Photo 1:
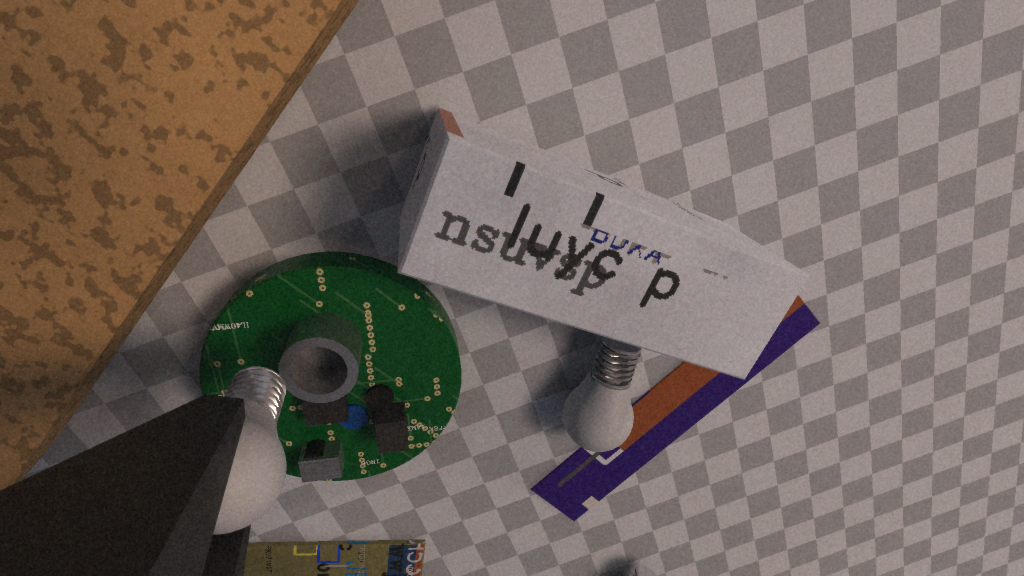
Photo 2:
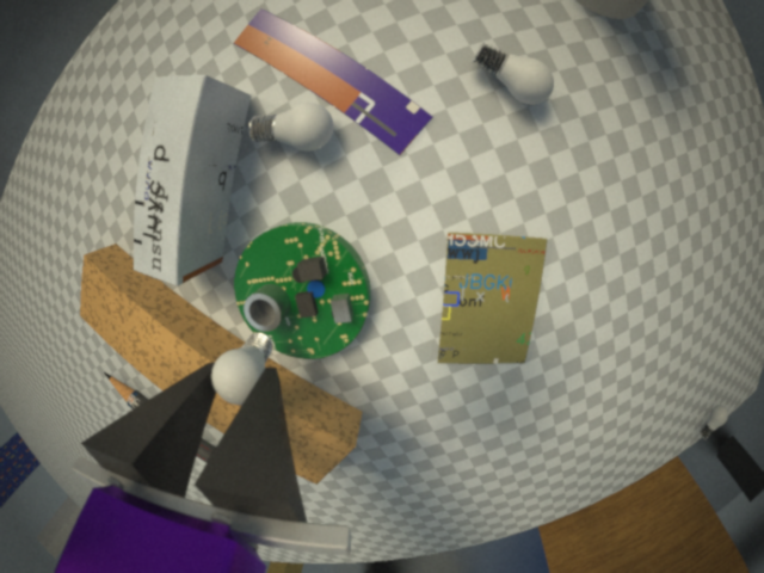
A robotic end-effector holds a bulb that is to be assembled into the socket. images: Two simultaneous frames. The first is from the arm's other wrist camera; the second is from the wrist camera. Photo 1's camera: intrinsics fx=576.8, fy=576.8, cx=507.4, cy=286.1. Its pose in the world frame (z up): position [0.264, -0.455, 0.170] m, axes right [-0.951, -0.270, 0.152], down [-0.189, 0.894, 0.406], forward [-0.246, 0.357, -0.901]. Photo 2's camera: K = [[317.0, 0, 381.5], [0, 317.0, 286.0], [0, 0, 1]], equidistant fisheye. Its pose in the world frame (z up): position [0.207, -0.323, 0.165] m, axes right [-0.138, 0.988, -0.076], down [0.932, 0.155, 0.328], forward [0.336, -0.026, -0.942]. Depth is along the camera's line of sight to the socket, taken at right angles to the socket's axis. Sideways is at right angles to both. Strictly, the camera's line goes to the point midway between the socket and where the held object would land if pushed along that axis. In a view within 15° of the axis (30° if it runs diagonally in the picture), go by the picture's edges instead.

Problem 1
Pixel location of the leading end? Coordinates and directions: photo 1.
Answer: [259, 386]

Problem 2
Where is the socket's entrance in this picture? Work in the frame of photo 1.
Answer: [318, 371]

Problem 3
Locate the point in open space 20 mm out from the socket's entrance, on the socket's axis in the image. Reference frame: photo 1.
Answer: [304, 424]

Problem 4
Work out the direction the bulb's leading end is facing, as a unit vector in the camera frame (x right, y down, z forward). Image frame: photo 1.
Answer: [-0.13, -0.47, 0.87]

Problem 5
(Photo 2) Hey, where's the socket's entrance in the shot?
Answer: [261, 312]

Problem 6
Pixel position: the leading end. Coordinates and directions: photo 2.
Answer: [260, 343]

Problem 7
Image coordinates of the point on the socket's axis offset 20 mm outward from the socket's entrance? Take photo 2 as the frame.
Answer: [241, 333]

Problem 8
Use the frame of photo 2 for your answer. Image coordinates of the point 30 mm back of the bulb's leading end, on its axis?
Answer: [234, 384]

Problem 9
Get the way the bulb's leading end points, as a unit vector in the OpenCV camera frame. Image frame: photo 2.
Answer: [0.00, -0.34, 0.94]

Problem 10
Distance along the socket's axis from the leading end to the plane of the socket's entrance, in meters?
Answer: 0.0065 m

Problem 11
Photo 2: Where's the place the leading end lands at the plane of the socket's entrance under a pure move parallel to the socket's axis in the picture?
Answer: [266, 336]

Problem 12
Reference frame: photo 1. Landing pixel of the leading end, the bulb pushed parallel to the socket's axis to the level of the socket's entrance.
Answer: [265, 370]

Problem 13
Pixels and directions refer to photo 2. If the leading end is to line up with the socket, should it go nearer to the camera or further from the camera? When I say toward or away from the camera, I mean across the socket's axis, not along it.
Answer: nearer

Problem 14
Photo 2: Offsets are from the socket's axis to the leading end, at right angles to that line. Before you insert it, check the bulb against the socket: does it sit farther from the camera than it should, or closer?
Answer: Farther

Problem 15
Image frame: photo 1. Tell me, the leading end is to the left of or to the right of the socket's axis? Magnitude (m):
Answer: left, 0.0112 m

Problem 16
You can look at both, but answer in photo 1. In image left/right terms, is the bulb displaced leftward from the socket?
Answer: Yes
